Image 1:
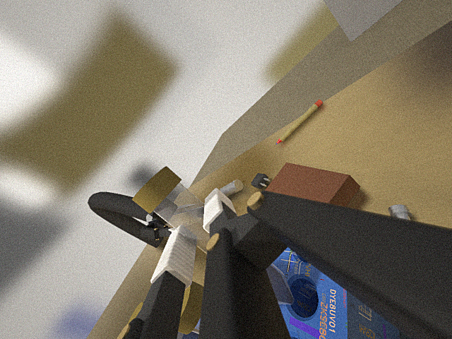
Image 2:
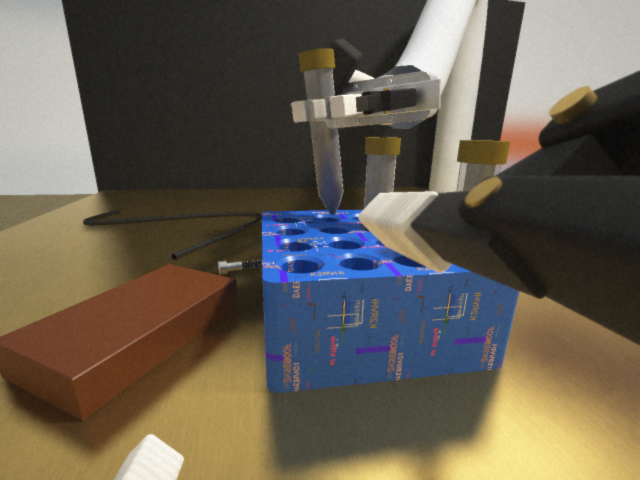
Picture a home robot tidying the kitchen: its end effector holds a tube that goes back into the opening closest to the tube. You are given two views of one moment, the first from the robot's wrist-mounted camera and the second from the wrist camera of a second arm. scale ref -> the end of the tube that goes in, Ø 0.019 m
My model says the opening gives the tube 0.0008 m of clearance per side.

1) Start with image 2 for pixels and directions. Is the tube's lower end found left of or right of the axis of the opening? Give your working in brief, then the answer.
Tip at (333, 214), opening at (326, 218)
Gap along the axis ≈ 3.6 mm
Pushed straight in, it lands at (333, 219)
Its miss has a component of 6.7 px right
Scale that way ≈ 1.28 px/mm
Offset = 6.7 / 1.28 = 5.2 mm
=> right

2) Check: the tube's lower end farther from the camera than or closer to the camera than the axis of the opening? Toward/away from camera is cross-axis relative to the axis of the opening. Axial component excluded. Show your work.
Image 2: tip at (333, 214), opening at (326, 218)
Image 1: tip at (290, 300), opening at (300, 295)
Let g be the gap along the axis, d the offset away from image 2's camera, and s the offset to the right in image 2
s ≈ 5.3 mm
In image 2 it looks 2.9 mm out along the axis: 0.97 g + 0.25 d = 2.9
In image 1 it looks 4.3 mm out along the axis: 0.59 g - 0.81 d + 0.03 s = 4.3
Solving: g = 3.6 mm, d = -2.5 mm
=> closer

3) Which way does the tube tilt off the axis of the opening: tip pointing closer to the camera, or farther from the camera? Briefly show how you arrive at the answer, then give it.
If it were straight, the tube would be seen about 76° from end-on
It's seen about 72° from end-on
Its rear end leans 76 - 72 = 4° closer to the camera, so its tip points farther from the camera
=> farther
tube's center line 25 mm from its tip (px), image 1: (264, 277)
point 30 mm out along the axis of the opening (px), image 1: (268, 276)
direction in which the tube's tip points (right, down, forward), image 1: [0.71, 0.68, 0.17]
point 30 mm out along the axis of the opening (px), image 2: (327, 179)
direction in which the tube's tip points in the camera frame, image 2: [0.12, 0.92, 0.37]
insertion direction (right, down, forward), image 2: [-0.02, 0.95, 0.31]
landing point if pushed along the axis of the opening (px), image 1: (294, 302)
